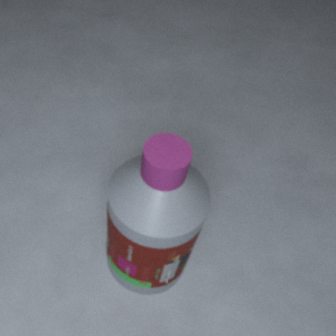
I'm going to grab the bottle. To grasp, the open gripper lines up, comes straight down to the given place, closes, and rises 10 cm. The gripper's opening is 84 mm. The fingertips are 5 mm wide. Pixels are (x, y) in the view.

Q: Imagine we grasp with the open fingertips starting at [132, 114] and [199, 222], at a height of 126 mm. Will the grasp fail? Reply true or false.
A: false
